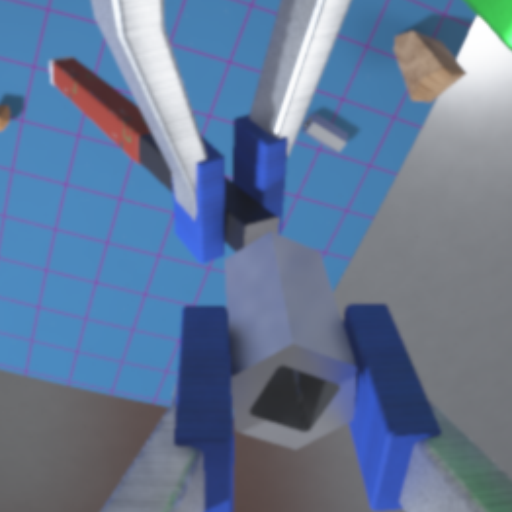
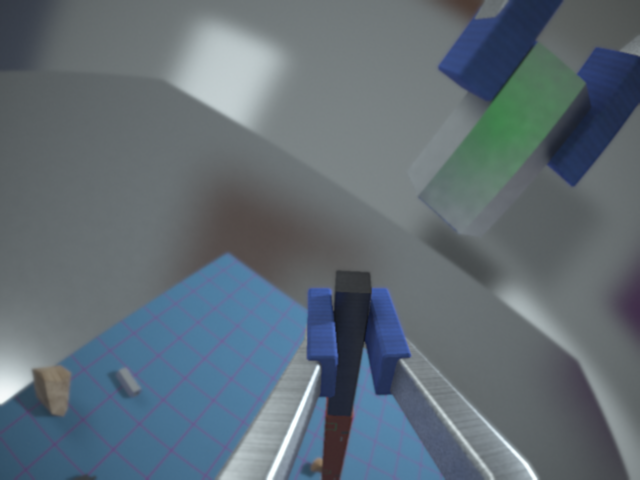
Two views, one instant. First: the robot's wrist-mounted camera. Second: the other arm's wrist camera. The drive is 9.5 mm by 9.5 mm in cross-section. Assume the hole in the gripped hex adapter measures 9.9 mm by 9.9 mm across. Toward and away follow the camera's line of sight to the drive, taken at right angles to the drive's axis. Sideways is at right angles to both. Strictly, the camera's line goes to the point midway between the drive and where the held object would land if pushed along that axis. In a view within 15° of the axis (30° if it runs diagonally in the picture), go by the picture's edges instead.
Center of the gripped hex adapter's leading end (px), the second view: (443, 205)

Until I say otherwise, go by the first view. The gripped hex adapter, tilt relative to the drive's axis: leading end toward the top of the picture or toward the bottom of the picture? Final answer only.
Up

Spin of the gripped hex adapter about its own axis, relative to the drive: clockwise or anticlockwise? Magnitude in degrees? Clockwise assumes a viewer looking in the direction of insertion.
Clockwise, 25°
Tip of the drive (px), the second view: (353, 281)
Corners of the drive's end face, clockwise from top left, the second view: (335, 269), (370, 271), (372, 293), (334, 291)
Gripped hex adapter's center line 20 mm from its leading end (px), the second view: (508, 127)
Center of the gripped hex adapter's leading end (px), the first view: (273, 278)
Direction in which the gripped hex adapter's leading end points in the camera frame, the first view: [-0.05, -0.42, 0.91]

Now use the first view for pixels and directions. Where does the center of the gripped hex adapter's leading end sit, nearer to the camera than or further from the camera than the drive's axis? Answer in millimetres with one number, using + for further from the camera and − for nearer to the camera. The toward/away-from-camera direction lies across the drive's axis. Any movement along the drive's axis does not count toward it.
-18.8

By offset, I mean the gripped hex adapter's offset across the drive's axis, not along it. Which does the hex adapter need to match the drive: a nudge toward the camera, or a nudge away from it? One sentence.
It needs a nudge away from the camera.
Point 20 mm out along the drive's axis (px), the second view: (359, 210)
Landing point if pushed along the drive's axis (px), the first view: (202, 213)
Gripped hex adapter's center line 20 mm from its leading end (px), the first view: (284, 341)

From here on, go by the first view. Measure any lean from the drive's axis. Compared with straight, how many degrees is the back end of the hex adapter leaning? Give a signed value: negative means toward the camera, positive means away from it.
-25°

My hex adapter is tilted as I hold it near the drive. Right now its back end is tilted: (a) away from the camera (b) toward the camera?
b
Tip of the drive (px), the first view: (261, 238)
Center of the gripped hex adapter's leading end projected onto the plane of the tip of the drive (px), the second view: (420, 310)
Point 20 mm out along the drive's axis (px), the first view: (312, 282)

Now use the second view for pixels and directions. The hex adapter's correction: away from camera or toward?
Away from the camera.

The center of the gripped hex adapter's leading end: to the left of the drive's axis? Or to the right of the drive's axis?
Right

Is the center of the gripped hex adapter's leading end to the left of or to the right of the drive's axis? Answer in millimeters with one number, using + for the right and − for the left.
17.8
